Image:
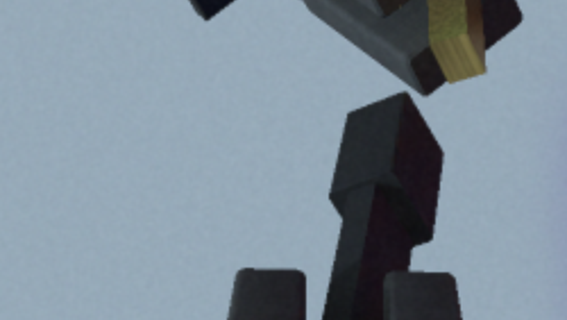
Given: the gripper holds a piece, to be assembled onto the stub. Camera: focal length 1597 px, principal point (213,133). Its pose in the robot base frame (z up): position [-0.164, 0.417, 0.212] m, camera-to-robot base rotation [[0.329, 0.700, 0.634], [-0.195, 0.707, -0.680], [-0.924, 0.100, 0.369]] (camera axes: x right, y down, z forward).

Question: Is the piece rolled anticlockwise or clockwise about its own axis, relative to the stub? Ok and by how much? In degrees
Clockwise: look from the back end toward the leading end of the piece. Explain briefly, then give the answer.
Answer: Across its leading end, its midline runs from (365,144) to (426,121)
Matched to the stub, that would run from (363,142) to (428,124)
So it's rolled about 6° anticlockwise
=> 6° anticlockwise
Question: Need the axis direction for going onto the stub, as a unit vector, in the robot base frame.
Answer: [0.00, -0.99, 0.13]
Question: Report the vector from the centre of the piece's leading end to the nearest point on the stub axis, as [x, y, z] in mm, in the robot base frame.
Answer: [-9.1, -1.4, -10.6]
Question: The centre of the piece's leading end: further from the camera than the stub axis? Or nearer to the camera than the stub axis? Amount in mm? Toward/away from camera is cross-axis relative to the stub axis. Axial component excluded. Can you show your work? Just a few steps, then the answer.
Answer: Leading end at (395,133), stub at (458,59)
Gap along the axis ≈ 1.7 mm
Pushed straight on, it lands at (395,124)
Its miss has a component of 63.3 px further from the camera
Scale that way ≈ 5.65 px/mm
Offset = 63.3 / 5.65 = 11.2 mm
=> 11.2 mm further
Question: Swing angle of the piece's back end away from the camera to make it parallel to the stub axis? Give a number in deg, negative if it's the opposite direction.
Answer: +10
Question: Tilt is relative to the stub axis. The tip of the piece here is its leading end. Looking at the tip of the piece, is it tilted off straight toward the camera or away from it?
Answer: Away
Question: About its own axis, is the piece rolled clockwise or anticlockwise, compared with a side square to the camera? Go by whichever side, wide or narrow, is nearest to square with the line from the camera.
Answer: anticlockwise
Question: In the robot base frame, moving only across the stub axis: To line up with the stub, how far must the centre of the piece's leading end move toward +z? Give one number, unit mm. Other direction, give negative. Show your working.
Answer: Move to the right ≈ 8.4 mm, along [0.22, -0.12, -0.97]
Move further from the camera ≈ -11.2 mm, along [0.98, 0.03, 0.22]
z: 8.4 × -0.97 + -11.2 × 0.22 = -10.6 mm
=> -10.6
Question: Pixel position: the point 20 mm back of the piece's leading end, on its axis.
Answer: (379,223)
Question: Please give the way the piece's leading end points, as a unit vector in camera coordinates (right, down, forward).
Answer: [0.19, -0.56, 0.81]
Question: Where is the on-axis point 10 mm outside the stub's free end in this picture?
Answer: (460,111)
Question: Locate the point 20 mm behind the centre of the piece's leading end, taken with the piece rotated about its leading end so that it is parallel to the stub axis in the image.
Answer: (396,244)
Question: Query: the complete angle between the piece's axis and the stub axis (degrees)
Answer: 11
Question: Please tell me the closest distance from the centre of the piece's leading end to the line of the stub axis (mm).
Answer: 14.0
